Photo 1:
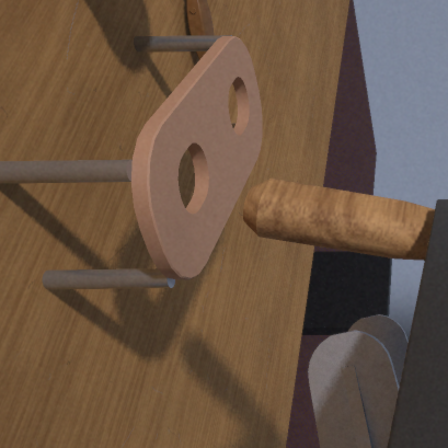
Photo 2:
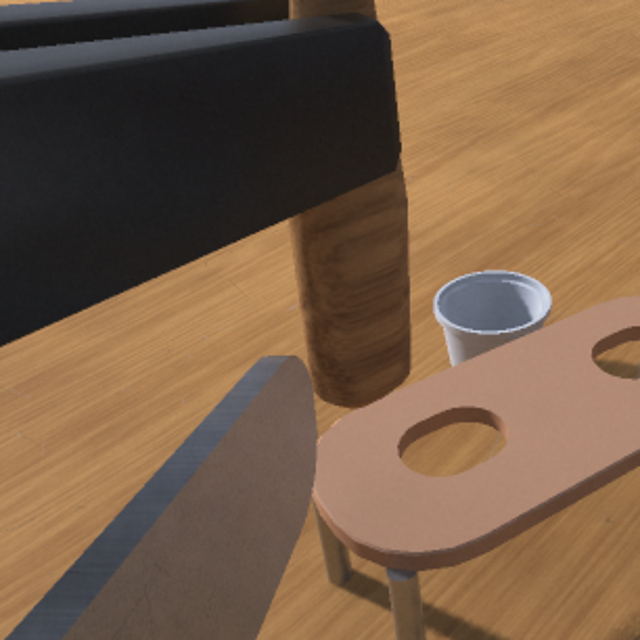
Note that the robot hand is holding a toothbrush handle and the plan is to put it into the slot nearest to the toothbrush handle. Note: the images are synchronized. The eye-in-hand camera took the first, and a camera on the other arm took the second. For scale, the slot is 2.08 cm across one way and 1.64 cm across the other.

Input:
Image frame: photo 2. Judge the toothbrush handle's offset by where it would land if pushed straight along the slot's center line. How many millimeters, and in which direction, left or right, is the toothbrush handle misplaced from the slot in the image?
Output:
14 mm, left
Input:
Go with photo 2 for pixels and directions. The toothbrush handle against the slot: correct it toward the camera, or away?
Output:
away
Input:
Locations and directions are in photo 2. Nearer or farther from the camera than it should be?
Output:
nearer
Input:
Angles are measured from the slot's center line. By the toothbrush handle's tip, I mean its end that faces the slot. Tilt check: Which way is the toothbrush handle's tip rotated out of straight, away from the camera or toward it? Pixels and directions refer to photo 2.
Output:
The tip is rotated 10.9° away from the camera.
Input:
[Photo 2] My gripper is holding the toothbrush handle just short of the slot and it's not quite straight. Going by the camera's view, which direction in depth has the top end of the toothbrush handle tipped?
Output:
Toward the camera
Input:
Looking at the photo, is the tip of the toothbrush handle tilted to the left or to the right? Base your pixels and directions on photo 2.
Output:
To the left.
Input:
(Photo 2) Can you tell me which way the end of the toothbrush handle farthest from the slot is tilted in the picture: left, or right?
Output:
Right
